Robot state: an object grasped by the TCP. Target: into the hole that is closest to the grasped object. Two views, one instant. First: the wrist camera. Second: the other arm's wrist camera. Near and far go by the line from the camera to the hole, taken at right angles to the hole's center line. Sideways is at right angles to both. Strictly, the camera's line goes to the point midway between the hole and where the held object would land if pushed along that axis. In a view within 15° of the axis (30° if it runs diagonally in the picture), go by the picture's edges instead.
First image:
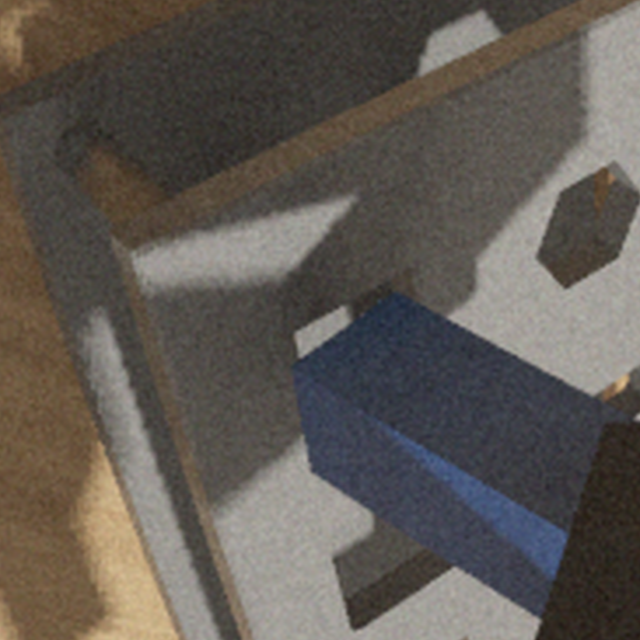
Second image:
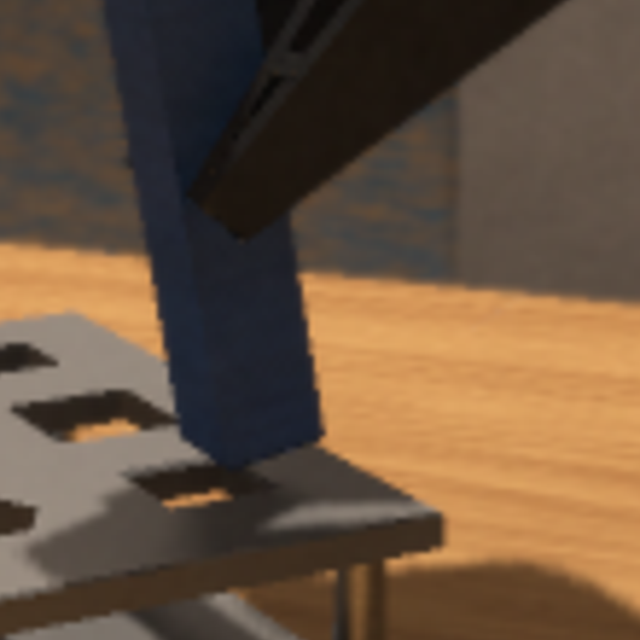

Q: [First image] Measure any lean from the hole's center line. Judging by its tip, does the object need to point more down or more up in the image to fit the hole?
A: up
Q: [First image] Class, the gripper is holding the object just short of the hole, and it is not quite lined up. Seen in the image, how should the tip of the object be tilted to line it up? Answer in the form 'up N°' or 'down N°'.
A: up 9°
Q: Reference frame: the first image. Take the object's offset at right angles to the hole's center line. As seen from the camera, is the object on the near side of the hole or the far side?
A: near
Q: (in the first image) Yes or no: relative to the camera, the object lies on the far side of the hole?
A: No
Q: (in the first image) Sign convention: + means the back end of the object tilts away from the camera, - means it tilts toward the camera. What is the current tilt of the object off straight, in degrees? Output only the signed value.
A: +5
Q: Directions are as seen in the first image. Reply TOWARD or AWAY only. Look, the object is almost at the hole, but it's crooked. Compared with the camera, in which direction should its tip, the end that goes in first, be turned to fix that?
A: AWAY
